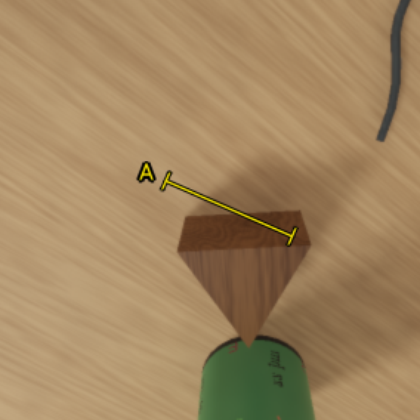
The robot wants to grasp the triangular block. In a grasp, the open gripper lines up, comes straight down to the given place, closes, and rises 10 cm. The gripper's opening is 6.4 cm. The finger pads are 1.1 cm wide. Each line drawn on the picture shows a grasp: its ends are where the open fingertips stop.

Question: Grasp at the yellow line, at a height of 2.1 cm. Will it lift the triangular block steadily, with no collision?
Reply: No
